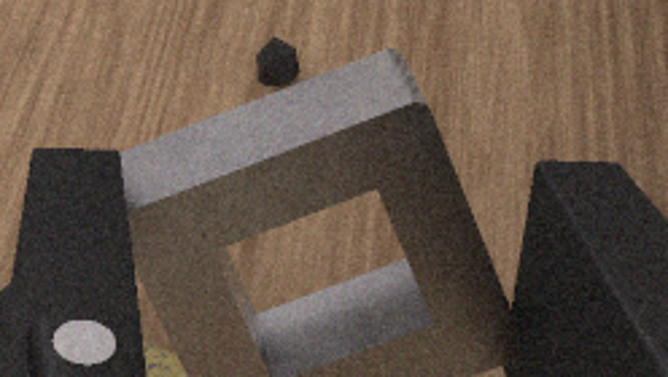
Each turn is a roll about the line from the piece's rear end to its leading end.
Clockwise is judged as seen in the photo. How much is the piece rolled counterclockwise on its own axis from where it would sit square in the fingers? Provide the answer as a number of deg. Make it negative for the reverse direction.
26
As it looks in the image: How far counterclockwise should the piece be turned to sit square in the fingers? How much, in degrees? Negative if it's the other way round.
-26
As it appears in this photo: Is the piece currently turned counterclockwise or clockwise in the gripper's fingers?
Counterclockwise
